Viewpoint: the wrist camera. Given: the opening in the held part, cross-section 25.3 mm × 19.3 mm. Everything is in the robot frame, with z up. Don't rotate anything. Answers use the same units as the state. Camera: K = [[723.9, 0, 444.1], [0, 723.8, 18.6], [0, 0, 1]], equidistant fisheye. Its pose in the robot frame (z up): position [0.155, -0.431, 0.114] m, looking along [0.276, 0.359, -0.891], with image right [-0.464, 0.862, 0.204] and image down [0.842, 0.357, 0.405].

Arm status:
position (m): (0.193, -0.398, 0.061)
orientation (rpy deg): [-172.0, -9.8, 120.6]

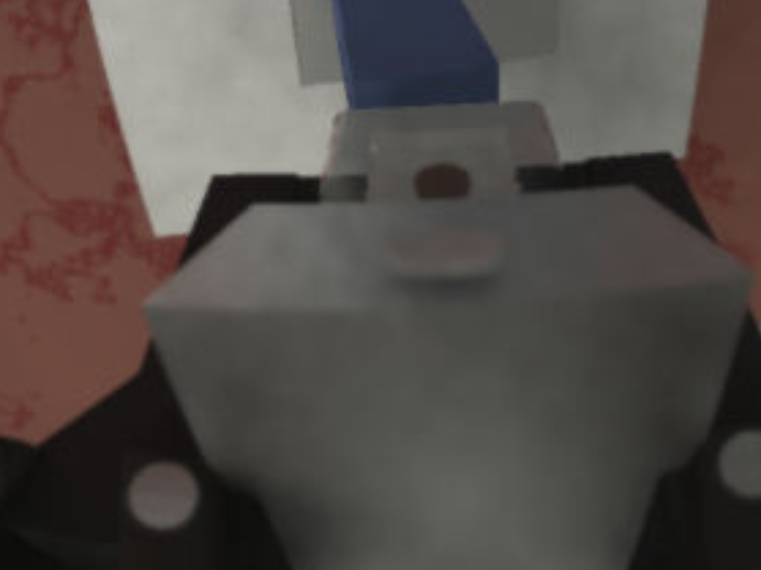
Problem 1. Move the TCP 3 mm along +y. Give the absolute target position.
(0.193, -0.395, 0.061)
